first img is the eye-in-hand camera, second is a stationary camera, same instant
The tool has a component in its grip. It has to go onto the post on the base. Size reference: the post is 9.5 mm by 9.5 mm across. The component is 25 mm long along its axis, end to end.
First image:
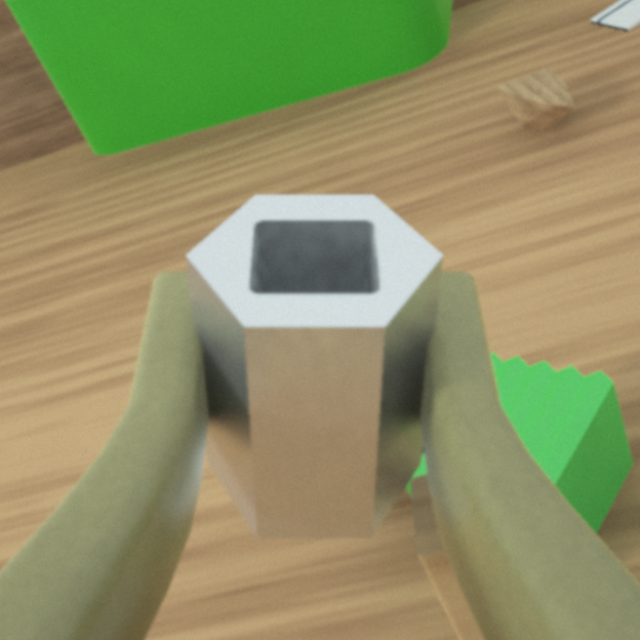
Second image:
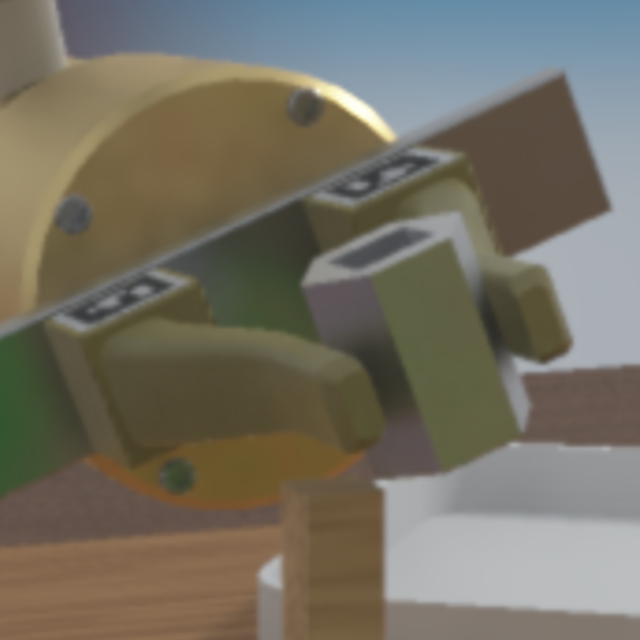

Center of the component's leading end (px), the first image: (314, 466)
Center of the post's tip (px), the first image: (463, 504)
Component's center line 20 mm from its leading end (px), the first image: (314, 301)
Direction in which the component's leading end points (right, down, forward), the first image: [0.00, 0.75, 0.66]
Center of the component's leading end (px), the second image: (453, 444)
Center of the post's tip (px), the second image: (332, 485)
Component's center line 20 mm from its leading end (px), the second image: (394, 285)
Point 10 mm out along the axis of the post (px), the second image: (333, 400)
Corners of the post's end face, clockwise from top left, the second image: (279, 481), (356, 474), (387, 490), (308, 496)
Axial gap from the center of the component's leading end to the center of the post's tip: 5 mm
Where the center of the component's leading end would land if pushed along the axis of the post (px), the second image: (453, 484)
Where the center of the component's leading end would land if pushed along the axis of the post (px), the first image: (331, 497)

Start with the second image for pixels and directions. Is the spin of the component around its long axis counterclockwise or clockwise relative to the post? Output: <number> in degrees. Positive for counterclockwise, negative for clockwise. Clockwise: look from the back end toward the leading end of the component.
0

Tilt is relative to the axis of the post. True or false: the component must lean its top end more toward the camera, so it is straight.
False

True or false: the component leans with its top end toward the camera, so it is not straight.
True

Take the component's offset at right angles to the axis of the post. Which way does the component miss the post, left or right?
right

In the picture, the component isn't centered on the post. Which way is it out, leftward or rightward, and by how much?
Rightward, 14 mm
